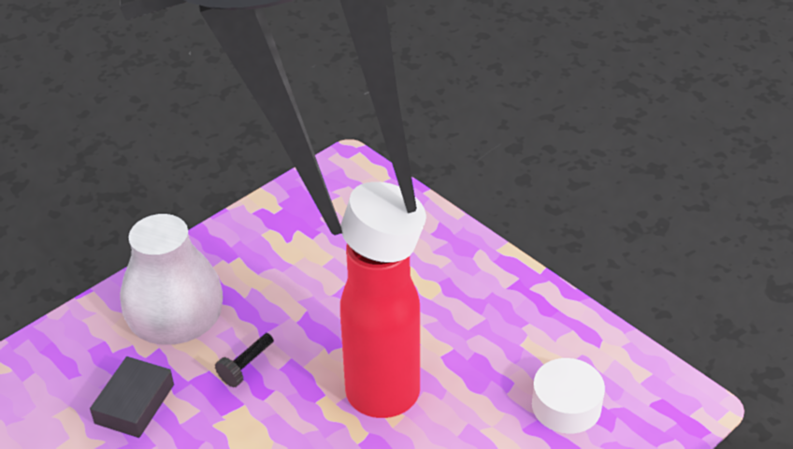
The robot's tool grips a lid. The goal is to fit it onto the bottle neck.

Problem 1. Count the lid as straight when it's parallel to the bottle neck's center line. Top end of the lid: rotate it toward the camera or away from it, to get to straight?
Toward
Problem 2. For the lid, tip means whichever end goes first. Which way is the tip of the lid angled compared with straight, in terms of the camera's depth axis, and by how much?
Toward the camera, 3°
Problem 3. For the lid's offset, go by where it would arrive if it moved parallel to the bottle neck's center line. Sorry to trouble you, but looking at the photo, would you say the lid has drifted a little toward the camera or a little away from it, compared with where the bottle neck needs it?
toward
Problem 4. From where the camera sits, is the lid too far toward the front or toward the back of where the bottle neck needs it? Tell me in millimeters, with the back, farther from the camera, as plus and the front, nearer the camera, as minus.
-2 mm
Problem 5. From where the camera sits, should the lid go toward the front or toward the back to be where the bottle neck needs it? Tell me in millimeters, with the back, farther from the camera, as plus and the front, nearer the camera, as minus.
+2 mm
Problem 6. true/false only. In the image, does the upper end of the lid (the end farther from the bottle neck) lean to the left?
false
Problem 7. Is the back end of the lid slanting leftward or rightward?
It slants rightward.
